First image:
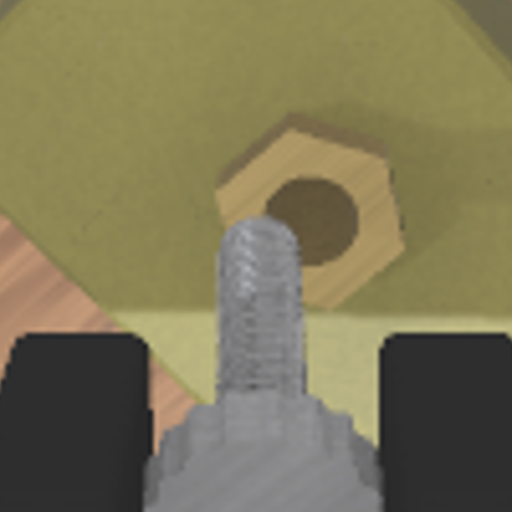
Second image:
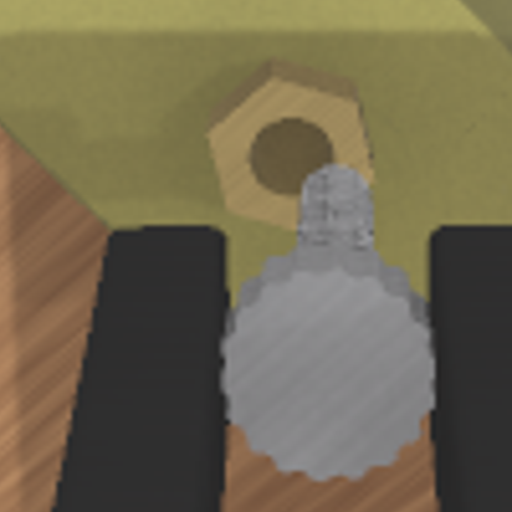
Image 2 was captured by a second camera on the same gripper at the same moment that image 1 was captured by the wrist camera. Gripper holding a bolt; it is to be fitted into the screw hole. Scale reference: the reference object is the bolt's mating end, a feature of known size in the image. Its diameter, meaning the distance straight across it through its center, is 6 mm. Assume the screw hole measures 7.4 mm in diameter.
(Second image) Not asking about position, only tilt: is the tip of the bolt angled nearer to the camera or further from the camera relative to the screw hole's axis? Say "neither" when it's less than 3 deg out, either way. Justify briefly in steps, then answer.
Tip at [336, 198]
30 mm back along its center line: [328, 363]
If it were straight, that would be at [348, 427]
The difference has a component of 61.4 px nearer to the camera
At about 13.36 px/mm, that's 61.4 / 13.36 = 4.6 mm
Its back end leans asin(4.6 / 30) = 9° that way, so its tip points further from the camera
Answer: Further
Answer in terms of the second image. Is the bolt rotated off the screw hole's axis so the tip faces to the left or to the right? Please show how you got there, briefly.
Tip at [336, 198]
30 mm back along its center line: [328, 363]
If it were straight, that would be at [348, 427]
The difference has a component of 17.8 px to the left
At about 15.03 px/mm, that's 17.8 / 15.03 = 1.2 mm
Its back end leans asin(1.2 / 30) = 2° that way, so its tip points to the right
Answer: Right
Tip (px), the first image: [259, 249]
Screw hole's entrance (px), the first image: [310, 221]
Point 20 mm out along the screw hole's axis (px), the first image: [308, 335]
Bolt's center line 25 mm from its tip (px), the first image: [263, 464]
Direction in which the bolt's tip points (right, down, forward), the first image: [-0.03, -0.53, 0.85]
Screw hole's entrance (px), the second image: [291, 157]
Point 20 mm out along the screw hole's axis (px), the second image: [292, 286]
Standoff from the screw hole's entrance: 6.4 mm
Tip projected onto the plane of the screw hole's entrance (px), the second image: [334, 160]
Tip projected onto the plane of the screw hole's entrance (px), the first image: [262, 216]
